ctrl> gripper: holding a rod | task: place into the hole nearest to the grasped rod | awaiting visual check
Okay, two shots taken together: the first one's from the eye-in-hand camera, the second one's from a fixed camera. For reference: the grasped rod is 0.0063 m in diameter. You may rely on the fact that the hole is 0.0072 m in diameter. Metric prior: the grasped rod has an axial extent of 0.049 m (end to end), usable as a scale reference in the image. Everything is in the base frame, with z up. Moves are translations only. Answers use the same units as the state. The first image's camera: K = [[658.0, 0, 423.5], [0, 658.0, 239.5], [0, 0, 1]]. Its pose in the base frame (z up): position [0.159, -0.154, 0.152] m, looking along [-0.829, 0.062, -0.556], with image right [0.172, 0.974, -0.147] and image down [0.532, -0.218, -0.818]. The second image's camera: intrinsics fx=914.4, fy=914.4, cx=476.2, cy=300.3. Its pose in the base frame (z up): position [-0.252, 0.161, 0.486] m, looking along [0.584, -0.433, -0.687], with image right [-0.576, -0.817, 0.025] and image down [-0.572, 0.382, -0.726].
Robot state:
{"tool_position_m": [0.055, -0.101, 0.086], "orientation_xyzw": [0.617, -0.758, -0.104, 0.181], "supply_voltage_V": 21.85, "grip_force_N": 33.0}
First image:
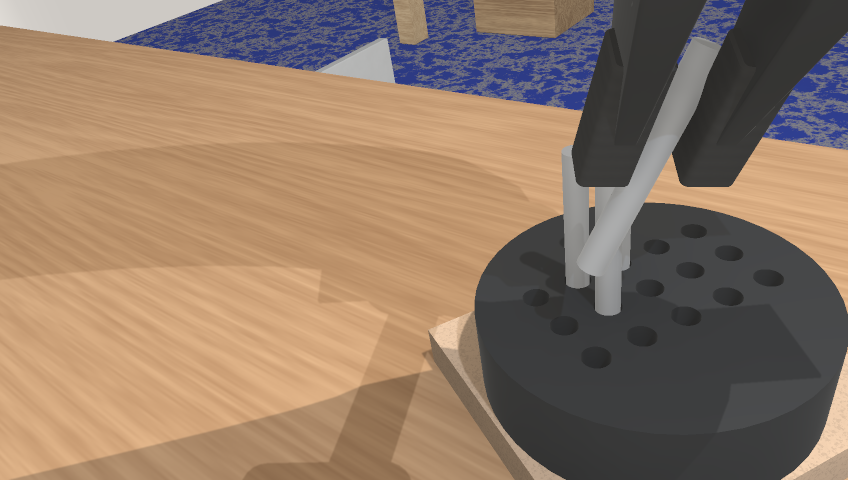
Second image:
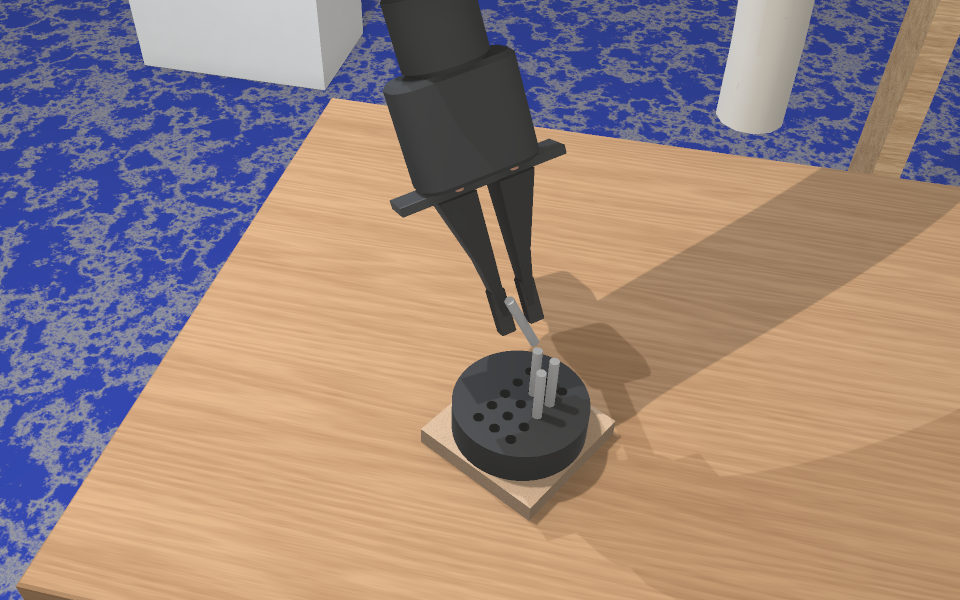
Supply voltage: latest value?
21.85 V
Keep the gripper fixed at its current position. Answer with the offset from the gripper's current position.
[0.000, 0.000, 0.000]
